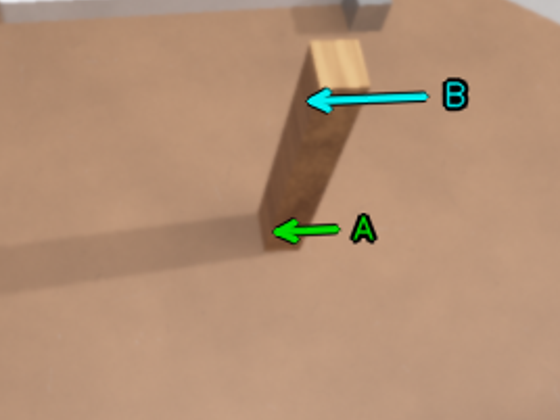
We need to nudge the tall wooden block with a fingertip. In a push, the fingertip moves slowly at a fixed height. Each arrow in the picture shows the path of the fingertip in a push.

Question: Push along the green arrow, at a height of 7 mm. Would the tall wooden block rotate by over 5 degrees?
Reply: Yes.
